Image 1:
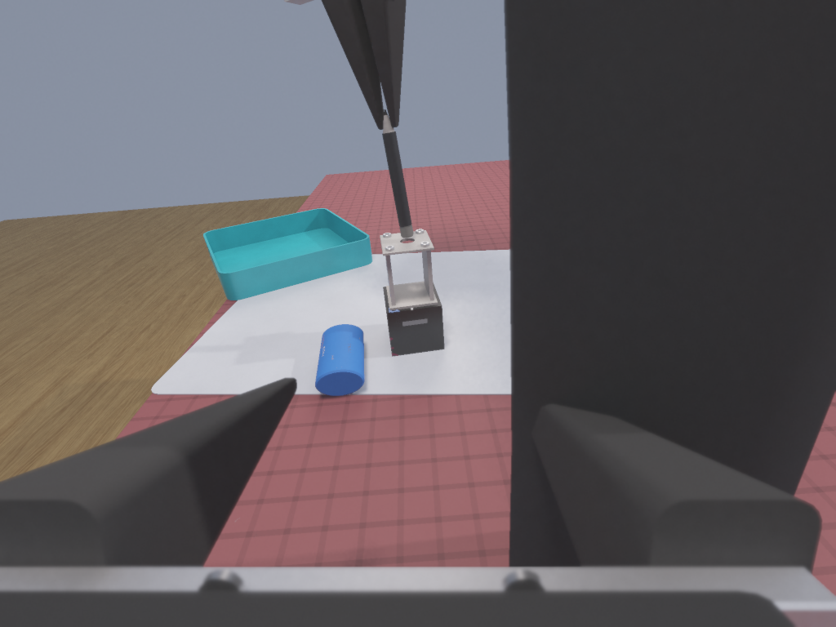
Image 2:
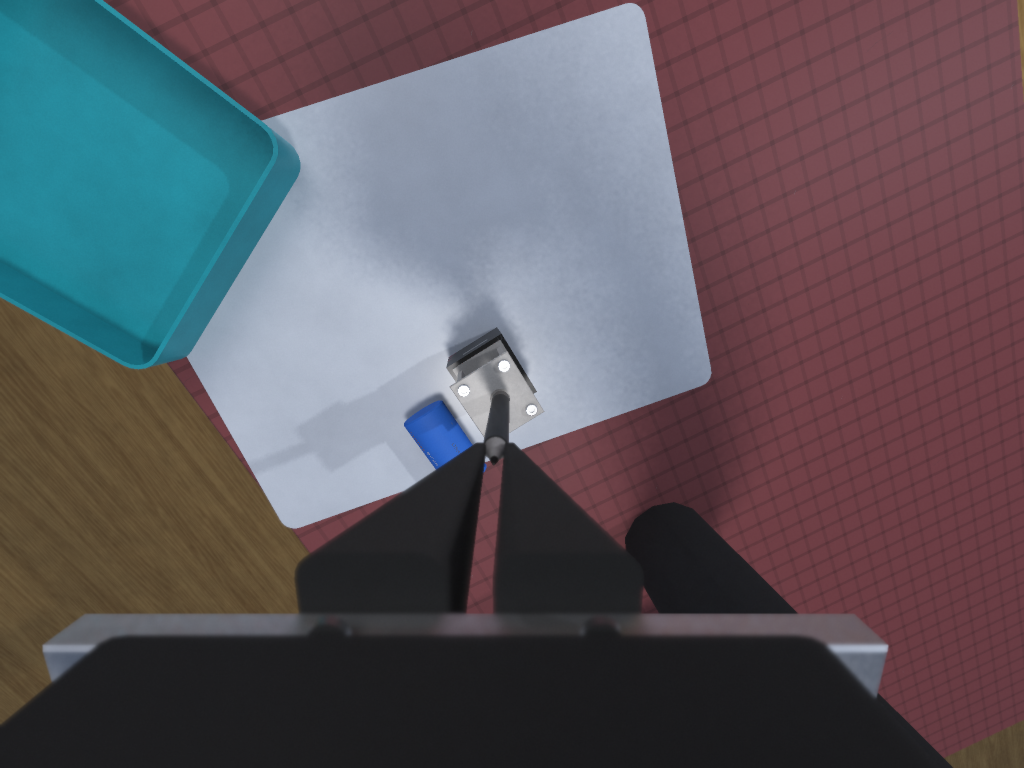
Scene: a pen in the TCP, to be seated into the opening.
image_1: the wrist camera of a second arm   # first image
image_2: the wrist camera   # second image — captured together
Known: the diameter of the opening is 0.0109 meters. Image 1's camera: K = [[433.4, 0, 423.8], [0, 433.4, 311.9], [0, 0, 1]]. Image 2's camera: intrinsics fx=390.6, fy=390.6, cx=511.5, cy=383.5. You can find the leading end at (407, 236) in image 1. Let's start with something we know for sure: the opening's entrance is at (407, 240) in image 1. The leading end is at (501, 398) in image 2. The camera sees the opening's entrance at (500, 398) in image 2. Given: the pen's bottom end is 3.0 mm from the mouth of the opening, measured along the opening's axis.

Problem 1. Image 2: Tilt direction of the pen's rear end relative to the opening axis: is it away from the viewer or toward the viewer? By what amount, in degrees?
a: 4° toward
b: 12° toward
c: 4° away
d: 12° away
a
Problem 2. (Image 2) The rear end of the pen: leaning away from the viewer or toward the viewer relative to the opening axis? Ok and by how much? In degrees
toward, 4°
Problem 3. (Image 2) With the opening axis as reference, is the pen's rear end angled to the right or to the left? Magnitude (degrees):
left, 6°
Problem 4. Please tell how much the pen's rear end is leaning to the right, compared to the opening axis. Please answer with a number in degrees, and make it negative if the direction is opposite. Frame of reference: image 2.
-6
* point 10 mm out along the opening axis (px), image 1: (406, 227)
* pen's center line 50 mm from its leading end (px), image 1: (394, 165)
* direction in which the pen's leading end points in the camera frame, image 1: [0.16, 0.90, 0.40]
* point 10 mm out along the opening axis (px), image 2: (501, 403)
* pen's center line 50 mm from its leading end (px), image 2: (497, 428)
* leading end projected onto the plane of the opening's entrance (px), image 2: (500, 397)
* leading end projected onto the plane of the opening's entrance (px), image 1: (408, 240)
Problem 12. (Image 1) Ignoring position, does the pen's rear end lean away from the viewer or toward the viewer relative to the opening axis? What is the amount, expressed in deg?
away, 5°
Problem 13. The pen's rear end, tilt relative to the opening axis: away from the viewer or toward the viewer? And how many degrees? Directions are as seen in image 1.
away, 5°
